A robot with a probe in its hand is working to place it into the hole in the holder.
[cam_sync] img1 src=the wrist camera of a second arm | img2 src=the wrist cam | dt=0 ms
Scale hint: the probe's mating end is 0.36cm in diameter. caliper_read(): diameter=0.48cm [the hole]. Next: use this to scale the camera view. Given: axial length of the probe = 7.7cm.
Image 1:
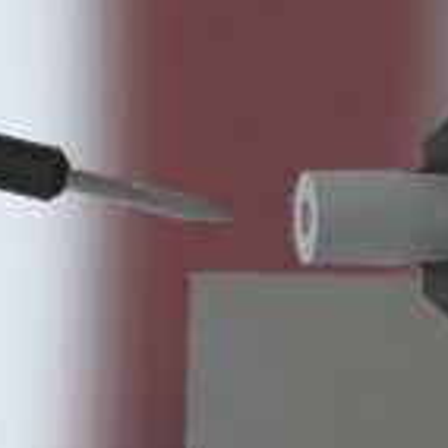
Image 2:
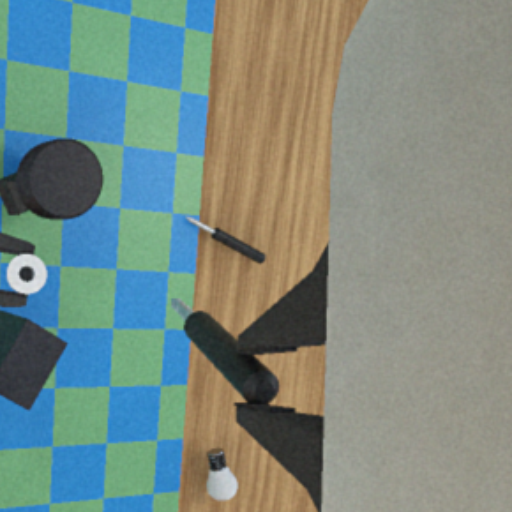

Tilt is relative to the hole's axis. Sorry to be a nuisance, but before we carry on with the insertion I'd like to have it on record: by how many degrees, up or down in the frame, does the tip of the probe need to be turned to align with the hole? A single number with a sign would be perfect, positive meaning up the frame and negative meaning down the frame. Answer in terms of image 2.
-15°
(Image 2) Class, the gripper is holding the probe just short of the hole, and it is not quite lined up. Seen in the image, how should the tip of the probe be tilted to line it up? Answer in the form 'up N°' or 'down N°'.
down 15°
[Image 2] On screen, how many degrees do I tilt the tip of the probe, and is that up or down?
15°, down
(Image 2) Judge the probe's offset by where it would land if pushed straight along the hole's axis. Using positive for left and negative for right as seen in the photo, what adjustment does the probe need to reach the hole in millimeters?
+43.5 mm
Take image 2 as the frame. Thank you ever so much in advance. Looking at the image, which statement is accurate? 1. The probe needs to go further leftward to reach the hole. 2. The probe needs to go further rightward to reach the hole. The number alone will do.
1
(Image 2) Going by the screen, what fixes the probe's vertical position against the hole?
Bring it higher
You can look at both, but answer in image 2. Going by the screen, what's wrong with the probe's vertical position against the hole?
It's low
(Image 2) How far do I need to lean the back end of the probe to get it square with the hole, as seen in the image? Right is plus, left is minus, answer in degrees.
-4°
